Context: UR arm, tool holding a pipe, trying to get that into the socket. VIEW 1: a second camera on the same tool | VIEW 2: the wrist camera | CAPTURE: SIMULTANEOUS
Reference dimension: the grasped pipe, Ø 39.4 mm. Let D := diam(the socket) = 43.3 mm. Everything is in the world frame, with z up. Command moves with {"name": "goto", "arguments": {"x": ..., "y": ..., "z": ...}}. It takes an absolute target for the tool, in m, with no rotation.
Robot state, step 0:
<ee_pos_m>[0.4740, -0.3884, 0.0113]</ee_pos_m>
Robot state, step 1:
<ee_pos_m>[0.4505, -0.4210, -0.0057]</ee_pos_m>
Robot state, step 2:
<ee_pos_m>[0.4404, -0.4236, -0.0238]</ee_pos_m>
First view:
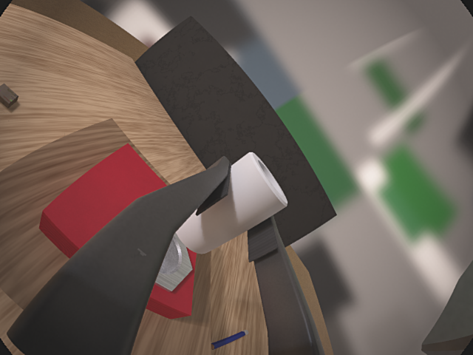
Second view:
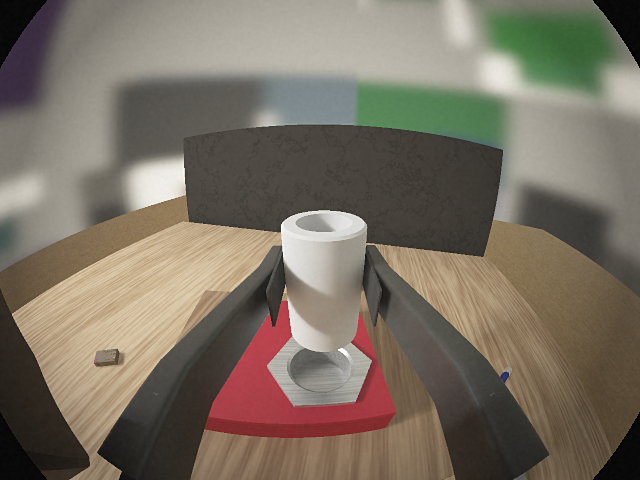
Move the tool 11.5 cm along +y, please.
{"name": "goto", "arguments": {"x": 0.4404, "y": -0.3086, "z": -0.0238}}
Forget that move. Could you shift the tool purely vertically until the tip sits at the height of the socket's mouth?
{"name": "goto", "arguments": {"x": 0.4404, "y": -0.4236, "z": -0.0620}}
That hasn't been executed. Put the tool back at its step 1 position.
{"name": "goto", "arguments": {"x": 0.4505, "y": -0.4210, "z": -0.0057}}
